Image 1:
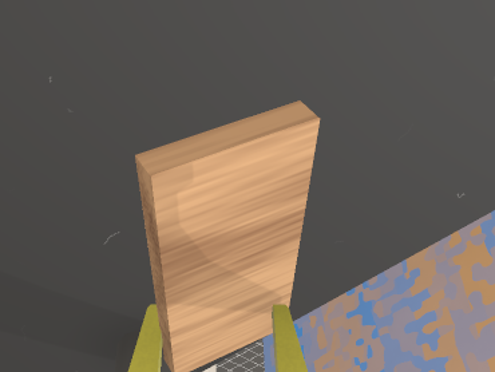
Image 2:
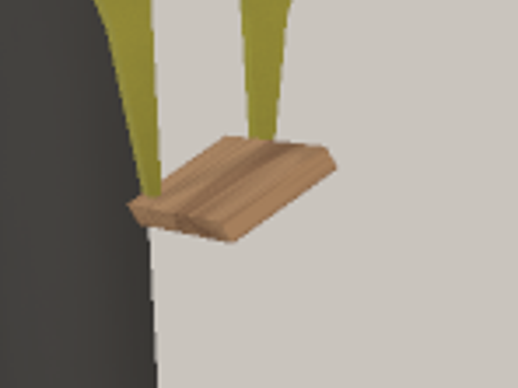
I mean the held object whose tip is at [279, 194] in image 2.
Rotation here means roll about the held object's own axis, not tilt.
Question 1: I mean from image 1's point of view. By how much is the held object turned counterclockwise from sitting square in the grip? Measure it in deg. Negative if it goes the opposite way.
29
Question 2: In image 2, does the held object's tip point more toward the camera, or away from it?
toward
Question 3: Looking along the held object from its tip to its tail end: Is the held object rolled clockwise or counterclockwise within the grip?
counterclockwise
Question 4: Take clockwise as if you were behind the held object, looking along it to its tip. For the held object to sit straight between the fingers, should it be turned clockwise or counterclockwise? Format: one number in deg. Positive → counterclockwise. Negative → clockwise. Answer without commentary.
29
